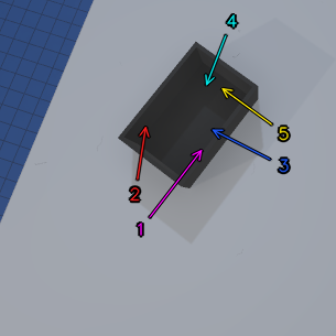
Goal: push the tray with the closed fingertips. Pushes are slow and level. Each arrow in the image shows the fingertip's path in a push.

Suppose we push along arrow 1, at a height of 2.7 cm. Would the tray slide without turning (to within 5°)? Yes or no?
No

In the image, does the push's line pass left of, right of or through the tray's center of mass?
Right of it

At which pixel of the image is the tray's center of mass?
[193, 118]

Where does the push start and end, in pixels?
From [149, 217] to [201, 150]
